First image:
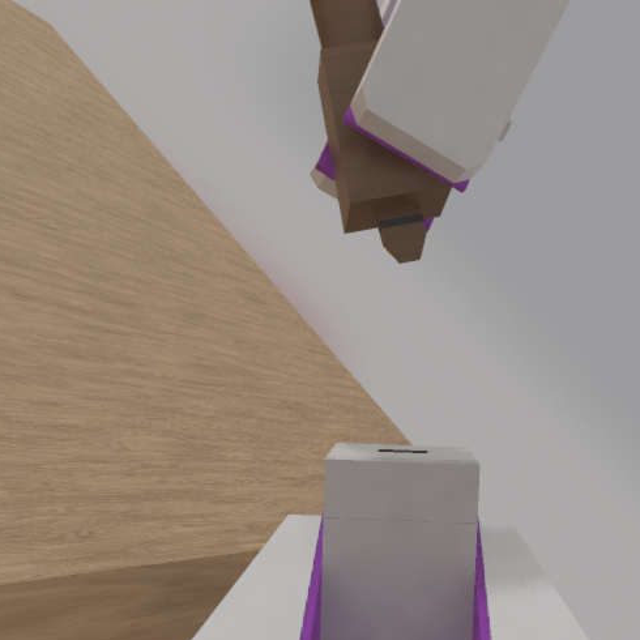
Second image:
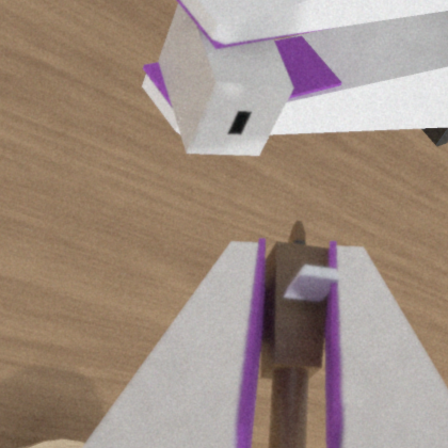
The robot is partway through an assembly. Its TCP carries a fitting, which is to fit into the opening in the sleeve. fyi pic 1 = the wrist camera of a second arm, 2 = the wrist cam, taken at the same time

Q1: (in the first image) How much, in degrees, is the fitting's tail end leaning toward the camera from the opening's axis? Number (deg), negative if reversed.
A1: -15
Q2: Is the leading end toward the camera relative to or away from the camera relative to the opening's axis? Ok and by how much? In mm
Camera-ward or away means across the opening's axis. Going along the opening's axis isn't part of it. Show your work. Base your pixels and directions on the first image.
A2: The first image: leading end at (410, 260), opening at (403, 451)
The second image: leading end at (297, 223), opening at (239, 122)
Let g be the gap along the axis, d the offset away from the first image's camera, and s the offset to the right in the first image
s ≈ 0.0 mm
In the first image it looks 21.5 mm out along the axis: 0.99 g + 0.11 d = 21.5
In the second image it looks 3.3 mm across the axis (right is positive): -0.85 d + 0.53 s = 3.3
Solving: g = 22.1 mm, d = -3.9 mm
Final answer: toward, 3.9 mm
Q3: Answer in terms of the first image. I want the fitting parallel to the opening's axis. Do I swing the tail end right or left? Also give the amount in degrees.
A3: right, 16°
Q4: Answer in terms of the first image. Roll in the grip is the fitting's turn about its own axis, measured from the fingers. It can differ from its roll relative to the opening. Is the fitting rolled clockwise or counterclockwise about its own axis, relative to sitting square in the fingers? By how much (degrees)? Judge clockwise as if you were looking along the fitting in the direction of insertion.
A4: clockwise, 14°
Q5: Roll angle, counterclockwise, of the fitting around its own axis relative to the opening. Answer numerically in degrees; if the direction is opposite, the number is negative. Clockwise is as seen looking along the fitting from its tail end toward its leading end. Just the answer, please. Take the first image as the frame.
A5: 9
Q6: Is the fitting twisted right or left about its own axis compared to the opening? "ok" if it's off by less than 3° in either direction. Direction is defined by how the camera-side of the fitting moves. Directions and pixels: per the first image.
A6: right
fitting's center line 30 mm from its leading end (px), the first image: (347, 16)
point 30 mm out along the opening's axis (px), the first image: (412, 192)
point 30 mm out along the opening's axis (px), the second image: (290, 265)
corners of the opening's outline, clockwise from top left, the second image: (238, 111), (251, 112), (240, 134), (228, 133)
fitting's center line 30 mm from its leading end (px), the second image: (288, 409)
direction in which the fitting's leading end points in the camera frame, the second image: [0.02, -0.91, 0.42]
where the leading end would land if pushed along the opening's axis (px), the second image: (260, 123)
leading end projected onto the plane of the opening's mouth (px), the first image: (403, 455)
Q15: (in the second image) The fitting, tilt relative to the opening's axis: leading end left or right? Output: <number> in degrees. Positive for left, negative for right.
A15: -21
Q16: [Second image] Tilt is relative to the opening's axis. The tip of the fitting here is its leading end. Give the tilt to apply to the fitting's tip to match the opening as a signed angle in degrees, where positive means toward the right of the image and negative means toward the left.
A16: -21°
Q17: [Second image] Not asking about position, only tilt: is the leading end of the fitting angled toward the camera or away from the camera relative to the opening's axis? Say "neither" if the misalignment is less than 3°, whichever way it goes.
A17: toward
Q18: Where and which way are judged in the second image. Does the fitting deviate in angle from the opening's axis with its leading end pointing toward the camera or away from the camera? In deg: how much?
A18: toward, 6°
